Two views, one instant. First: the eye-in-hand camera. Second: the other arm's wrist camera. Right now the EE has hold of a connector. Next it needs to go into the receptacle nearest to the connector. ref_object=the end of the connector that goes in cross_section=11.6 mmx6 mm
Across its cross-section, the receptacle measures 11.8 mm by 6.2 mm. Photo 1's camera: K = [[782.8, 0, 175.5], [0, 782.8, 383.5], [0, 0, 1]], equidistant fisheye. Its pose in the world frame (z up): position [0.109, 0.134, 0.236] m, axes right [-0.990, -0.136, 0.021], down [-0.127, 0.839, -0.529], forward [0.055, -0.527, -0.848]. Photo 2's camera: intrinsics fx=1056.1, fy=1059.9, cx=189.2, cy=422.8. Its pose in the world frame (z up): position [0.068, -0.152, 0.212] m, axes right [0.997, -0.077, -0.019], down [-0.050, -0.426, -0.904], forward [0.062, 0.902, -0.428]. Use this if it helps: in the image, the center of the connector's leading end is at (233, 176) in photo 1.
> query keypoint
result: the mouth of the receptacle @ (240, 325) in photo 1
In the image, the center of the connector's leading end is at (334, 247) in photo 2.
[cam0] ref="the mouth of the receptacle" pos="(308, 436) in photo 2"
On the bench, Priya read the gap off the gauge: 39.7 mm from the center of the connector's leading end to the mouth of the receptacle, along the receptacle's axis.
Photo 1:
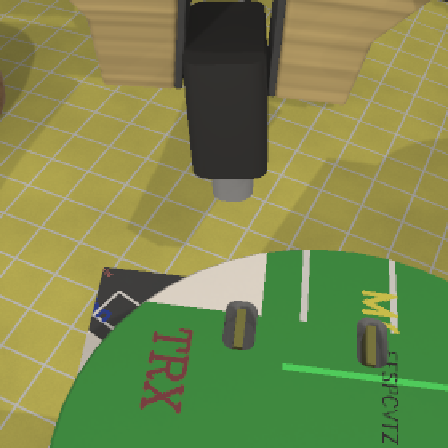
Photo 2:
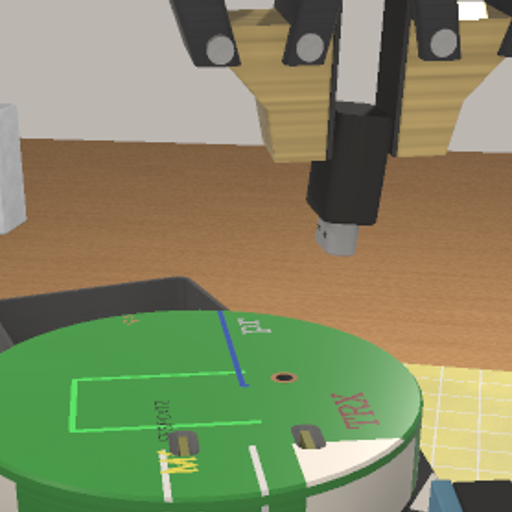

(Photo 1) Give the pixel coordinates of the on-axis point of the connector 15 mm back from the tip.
(229, 97)
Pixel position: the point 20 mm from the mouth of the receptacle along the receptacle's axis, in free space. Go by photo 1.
(250, 256)
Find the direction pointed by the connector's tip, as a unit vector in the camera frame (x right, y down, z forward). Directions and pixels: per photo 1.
[0.09, 0.54, 0.84]
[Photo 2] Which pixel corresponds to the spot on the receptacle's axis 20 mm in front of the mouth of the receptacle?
(311, 346)
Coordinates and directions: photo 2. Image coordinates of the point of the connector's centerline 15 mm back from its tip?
(346, 169)
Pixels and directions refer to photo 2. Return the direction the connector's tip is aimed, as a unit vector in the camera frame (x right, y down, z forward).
[-0.10, 0.90, 0.42]
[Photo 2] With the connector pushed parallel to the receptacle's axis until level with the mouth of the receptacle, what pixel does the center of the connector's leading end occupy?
(326, 432)
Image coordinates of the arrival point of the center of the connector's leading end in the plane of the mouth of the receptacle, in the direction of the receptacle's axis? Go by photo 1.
(217, 328)
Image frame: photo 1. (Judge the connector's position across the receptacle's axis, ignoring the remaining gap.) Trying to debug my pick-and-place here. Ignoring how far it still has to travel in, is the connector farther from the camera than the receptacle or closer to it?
Closer
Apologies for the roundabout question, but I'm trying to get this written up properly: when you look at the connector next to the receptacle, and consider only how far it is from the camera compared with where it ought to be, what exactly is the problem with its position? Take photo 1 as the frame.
It's too close to the camera
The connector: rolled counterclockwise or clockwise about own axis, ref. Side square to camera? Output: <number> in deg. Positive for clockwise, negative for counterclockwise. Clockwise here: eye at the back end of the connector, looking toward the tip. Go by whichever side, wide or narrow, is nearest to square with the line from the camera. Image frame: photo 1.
4
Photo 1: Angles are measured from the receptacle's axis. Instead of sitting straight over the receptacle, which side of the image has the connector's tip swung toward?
Right
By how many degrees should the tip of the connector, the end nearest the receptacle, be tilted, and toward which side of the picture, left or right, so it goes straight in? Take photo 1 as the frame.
7° to the left
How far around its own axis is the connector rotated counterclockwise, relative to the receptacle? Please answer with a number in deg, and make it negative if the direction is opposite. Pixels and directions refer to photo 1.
3
